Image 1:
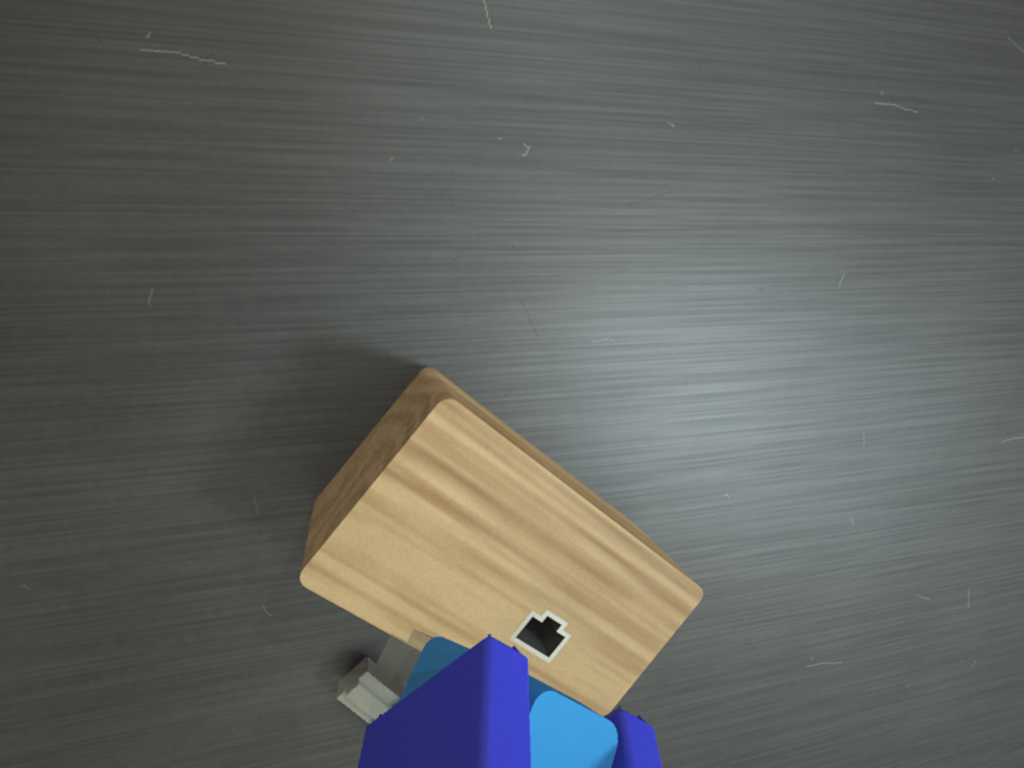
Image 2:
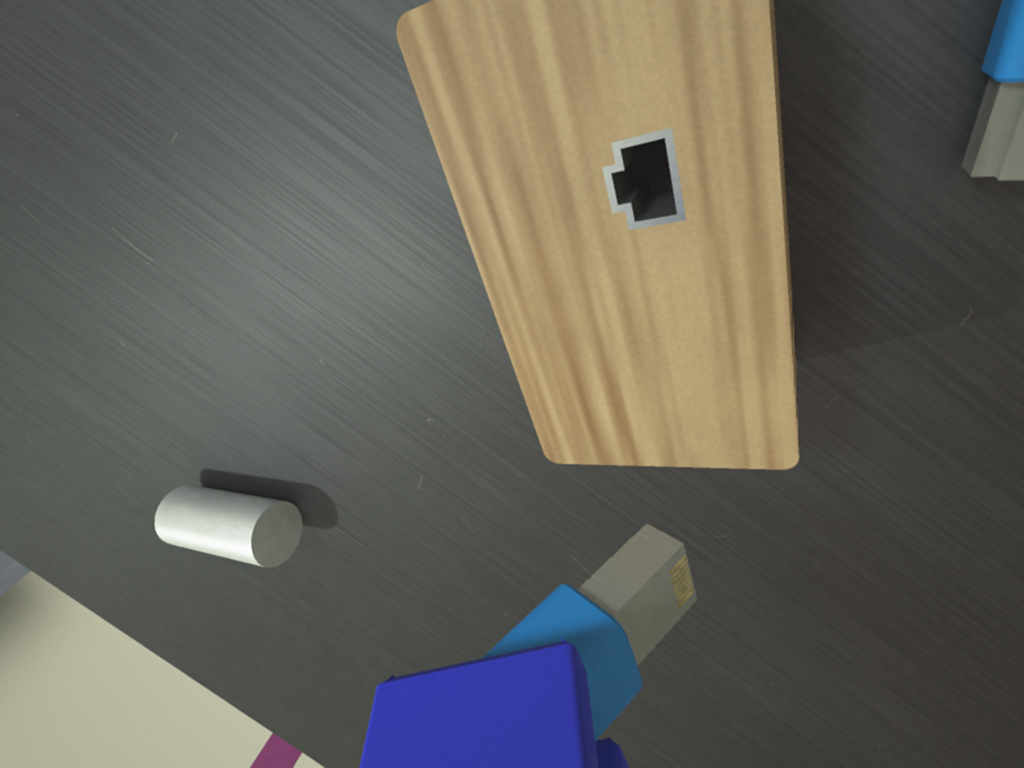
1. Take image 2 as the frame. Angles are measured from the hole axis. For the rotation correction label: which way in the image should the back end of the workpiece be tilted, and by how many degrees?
Right, 27°
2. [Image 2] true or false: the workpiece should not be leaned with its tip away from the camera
false
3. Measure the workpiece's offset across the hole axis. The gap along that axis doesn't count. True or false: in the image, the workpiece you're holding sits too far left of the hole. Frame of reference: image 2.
False
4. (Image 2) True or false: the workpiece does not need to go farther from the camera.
True
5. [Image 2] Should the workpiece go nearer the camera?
Yes
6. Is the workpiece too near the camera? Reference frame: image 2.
No
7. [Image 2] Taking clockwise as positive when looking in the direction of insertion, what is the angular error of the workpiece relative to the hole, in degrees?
-2°
